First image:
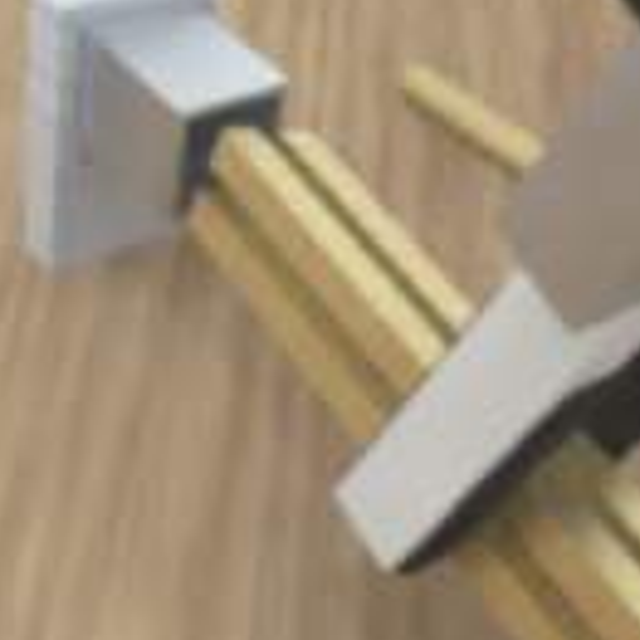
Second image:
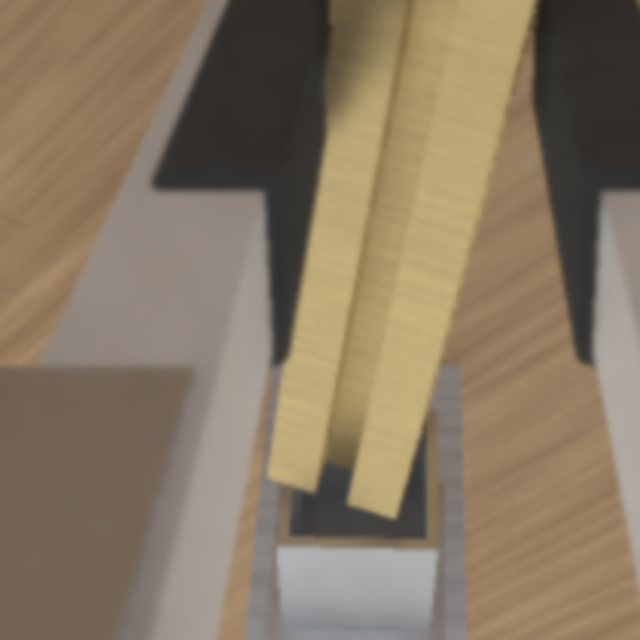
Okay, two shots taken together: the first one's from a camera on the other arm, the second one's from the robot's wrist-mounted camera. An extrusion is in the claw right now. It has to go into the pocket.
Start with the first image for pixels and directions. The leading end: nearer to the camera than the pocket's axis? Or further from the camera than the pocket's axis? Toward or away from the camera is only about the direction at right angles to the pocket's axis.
further

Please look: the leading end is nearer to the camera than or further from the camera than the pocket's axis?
further

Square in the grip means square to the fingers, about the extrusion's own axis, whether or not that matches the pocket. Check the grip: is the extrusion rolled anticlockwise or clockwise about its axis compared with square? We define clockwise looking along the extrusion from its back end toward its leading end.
clockwise

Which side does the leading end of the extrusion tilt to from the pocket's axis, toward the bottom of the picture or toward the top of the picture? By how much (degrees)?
6° up

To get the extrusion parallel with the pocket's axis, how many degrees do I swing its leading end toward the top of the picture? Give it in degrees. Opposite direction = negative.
-6

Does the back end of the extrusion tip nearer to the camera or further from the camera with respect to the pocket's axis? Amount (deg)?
3° nearer

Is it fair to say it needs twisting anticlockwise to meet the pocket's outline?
Yes

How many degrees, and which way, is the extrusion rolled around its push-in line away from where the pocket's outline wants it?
14° clockwise.
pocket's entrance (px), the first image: [228, 154]
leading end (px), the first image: [249, 177]
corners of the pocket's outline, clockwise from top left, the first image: [187, 118], [280, 91], [266, 187], [177, 215]
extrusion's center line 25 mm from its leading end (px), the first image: [339, 285]
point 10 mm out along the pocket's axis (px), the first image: [270, 190]
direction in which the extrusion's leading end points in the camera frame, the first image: [-0.42, -0.70, 0.58]
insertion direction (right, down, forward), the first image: [-0.52, -0.64, 0.56]
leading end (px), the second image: [350, 442]
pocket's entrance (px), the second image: [360, 475]
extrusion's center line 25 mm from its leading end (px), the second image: [378, 308]
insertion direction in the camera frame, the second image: [-0.05, 0.73, 0.69]
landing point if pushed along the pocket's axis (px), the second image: [350, 459]
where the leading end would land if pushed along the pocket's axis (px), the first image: [234, 164]
